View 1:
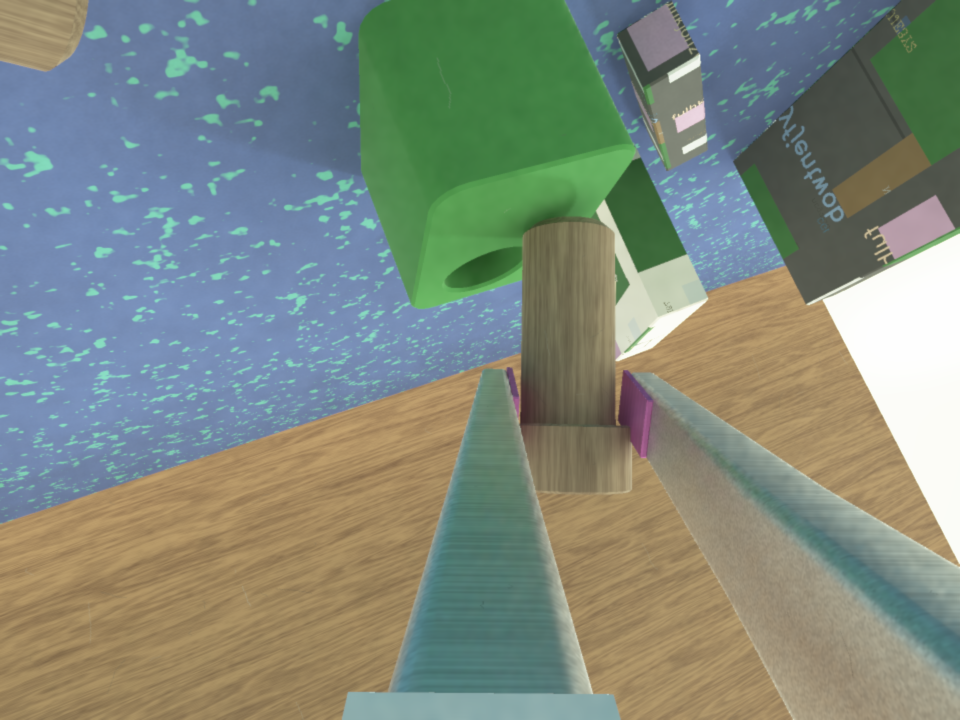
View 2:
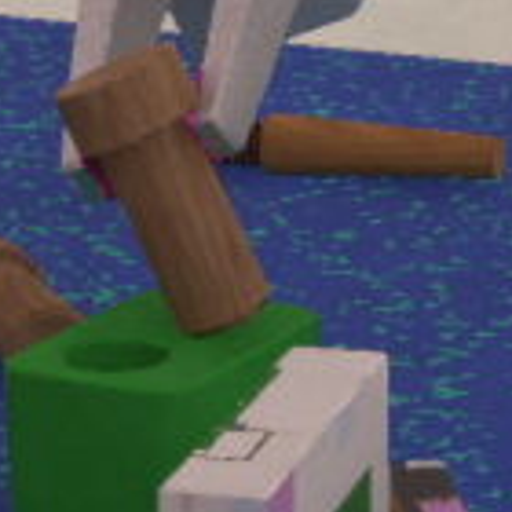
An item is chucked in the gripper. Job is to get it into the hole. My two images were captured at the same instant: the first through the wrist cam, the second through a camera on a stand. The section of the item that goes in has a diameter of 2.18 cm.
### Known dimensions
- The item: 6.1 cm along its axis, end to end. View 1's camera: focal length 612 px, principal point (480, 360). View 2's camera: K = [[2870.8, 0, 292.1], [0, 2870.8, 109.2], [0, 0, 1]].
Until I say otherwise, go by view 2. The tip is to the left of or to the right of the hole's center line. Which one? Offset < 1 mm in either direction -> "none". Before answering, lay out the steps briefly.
Tip at (228, 319), hole at (115, 354)
Gap along the axis ≈ 3.6 mm
Pushed straight in, it lands at (229, 334)
Its miss has a component of 114.0 px to the right
Scale that way ≈ 4.61 px/mm
Offset = 114.0 / 4.61 = 24.7 mm
Answer: Right
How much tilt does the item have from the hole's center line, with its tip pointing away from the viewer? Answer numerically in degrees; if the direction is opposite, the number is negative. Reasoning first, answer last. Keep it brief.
If it were straight, the item would be seen about 73° from end-on
It's seen about 77° from end-on
Its tail end leans 77 - 73 = 4° away from the viewer, so its tip points toward the viewer
Answer: -4
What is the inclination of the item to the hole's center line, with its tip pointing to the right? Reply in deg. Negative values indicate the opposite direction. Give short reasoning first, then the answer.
Tip at (228, 319)
50 mm back along its center line: (133, 114)
If it were straight, that would be at (222, 96)
The difference has a component of 89.1 px to the left
At about 4.64 px/mm, that's 89.1 / 4.64 = 19.2 mm
Its tail end leans asin(19.2 / 50) = 23° that way, so its tip points to the right
Answer: +23
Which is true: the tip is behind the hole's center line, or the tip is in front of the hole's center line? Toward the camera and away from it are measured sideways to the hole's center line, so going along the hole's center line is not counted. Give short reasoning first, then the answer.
View 2: tip at (228, 319), hole at (115, 354)
View 1: tip at (568, 229), hole at (486, 270)
Let g be the gap along the axis, d the offset away from view 2's camera, and s the offset to the right in view 2
s ≈ 24.7 mm
In view 2 it looks 6.5 mm out along the axis: 0.95 g + 0.3 d - 0.01 s = 6.5
In view 1 it looks -1.7 mm out along the axis: 0.95 g - 0.31 d - 0.07 s = -1.7
Solving: g = 3.6 mm, d = 11.0 mm
Answer: Behind
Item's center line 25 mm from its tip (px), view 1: (567, 332)
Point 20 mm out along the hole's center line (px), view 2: (112, 264)
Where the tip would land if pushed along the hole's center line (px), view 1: (562, 216)
